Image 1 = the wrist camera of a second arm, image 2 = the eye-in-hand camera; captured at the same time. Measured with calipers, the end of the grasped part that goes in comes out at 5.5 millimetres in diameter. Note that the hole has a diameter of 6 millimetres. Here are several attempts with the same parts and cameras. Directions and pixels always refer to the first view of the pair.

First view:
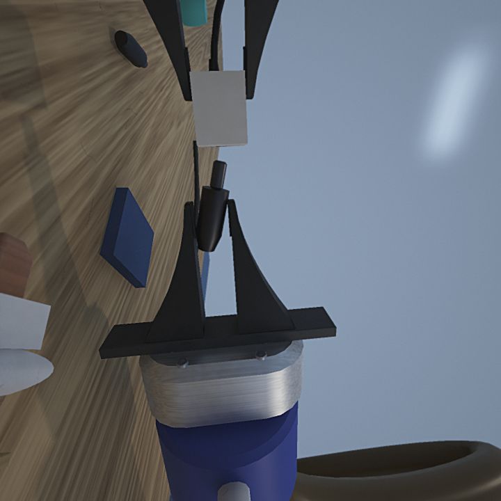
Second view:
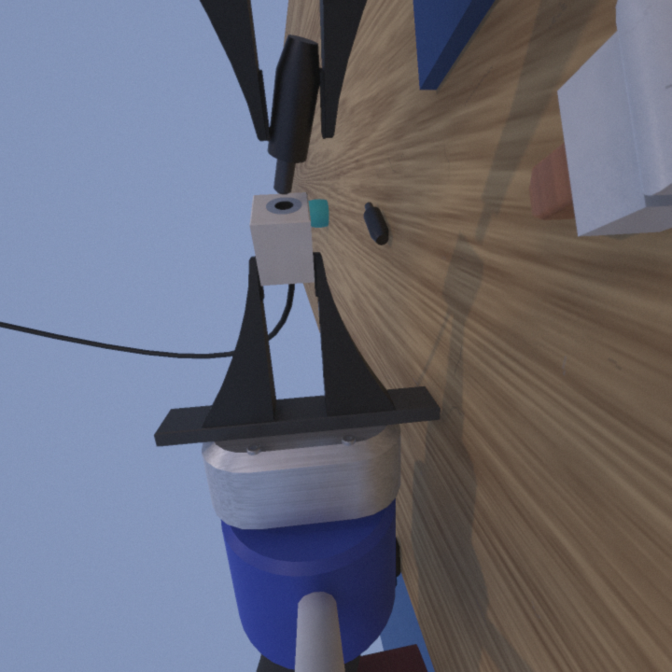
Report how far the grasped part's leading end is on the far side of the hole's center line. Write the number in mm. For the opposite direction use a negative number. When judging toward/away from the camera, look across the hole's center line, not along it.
-2.0
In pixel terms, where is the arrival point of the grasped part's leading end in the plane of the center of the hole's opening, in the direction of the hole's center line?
[219, 146]
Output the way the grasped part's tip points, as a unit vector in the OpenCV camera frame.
[0.20, -0.93, -0.31]

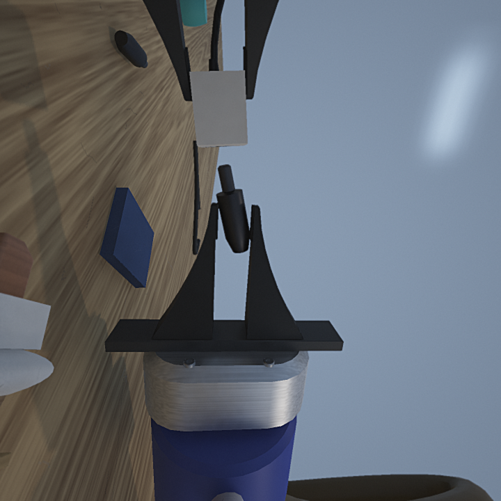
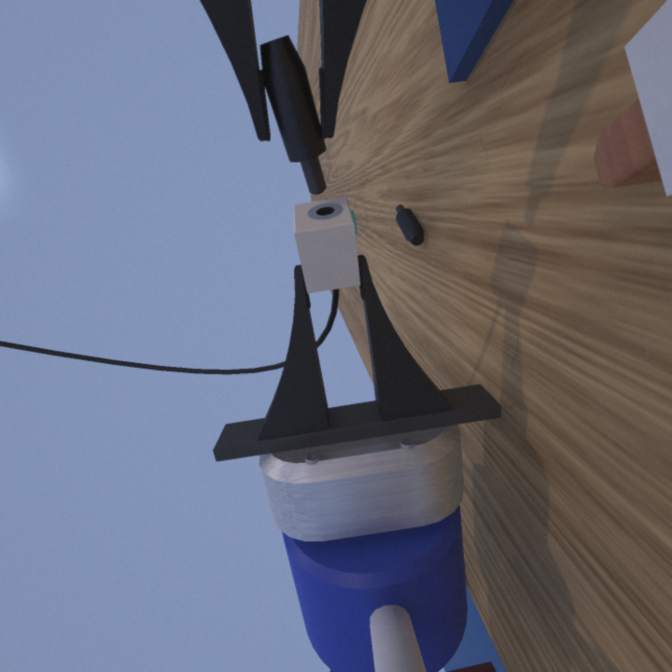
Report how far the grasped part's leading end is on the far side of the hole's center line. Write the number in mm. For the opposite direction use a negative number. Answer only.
-1.4
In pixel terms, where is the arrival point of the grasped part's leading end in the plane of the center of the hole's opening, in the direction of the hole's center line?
[222, 146]
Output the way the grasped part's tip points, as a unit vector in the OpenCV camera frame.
[-0.17, -0.90, -0.39]

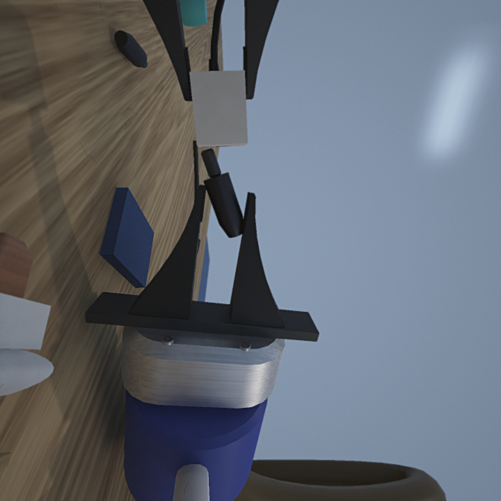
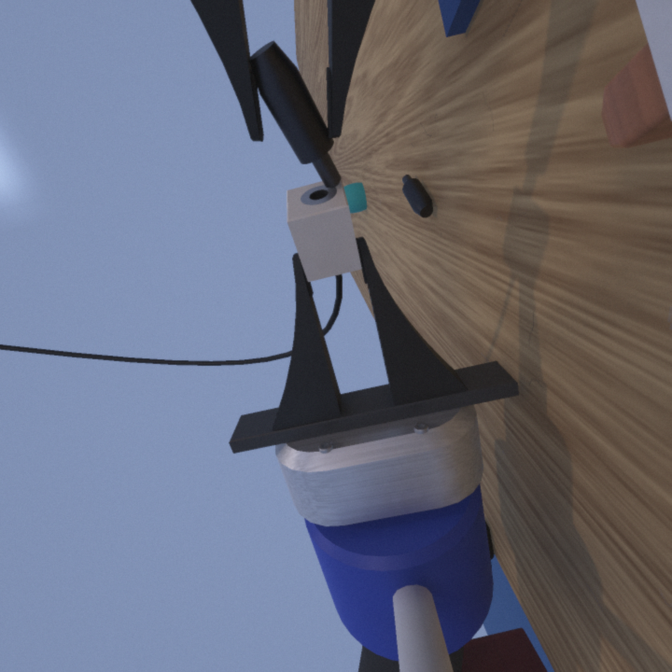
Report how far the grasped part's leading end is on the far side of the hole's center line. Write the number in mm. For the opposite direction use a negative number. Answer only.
+2.5
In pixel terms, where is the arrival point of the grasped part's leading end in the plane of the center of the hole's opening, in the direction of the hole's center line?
[206, 147]
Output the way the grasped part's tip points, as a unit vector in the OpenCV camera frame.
[-0.30, -0.89, -0.33]

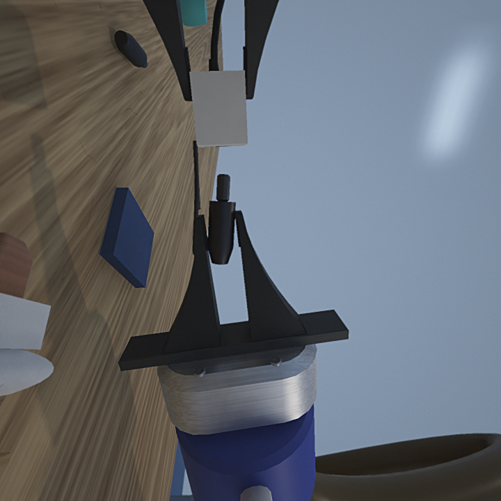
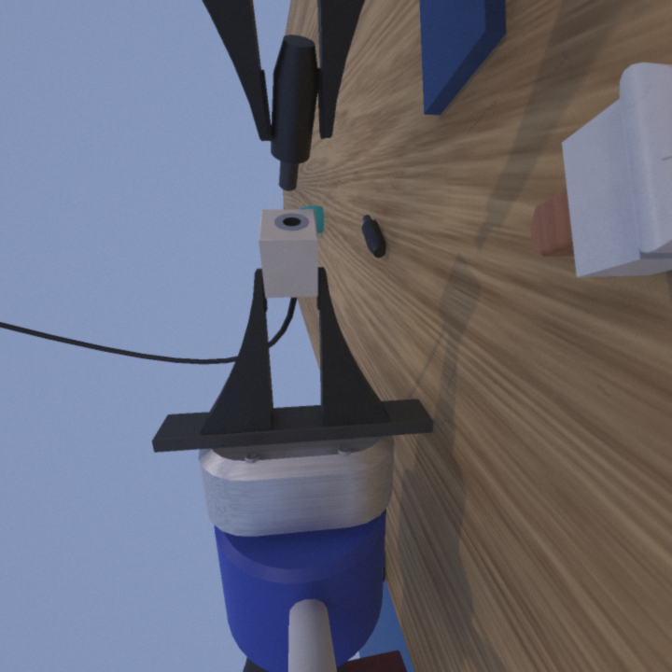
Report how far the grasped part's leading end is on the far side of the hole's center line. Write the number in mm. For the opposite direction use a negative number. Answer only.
+1.2
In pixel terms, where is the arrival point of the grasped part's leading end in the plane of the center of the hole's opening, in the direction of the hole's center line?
[221, 146]
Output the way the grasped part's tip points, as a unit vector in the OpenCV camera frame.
[0.06, -0.98, -0.18]

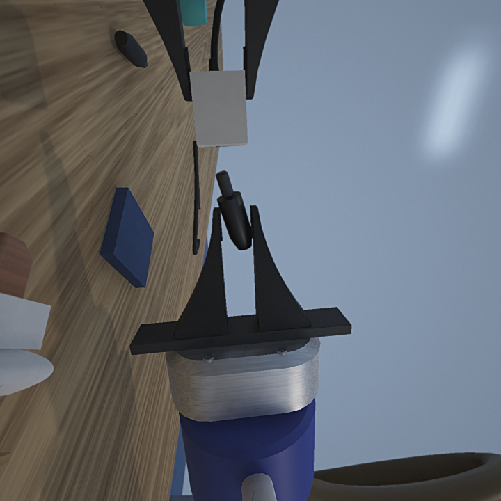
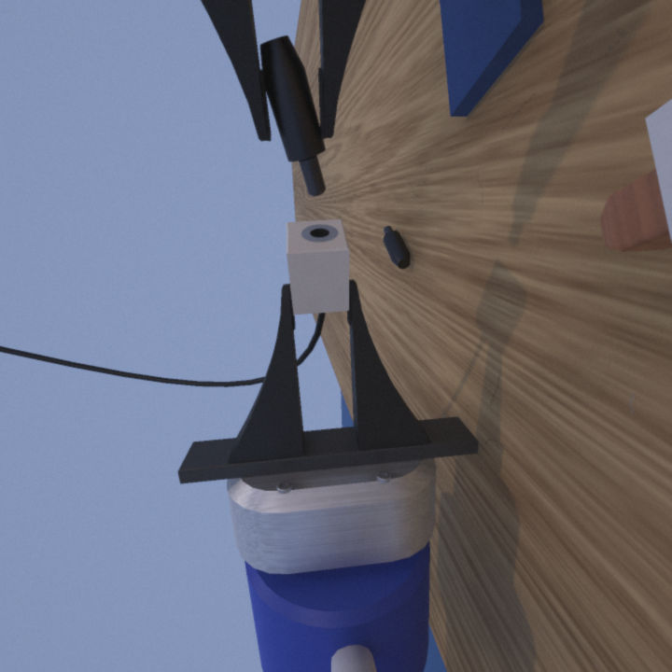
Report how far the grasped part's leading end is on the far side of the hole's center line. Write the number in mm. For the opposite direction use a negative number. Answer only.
+5.0
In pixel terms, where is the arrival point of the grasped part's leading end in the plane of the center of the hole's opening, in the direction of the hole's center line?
[219, 146]
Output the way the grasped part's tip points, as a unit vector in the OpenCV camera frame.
[-0.26, -0.84, -0.48]
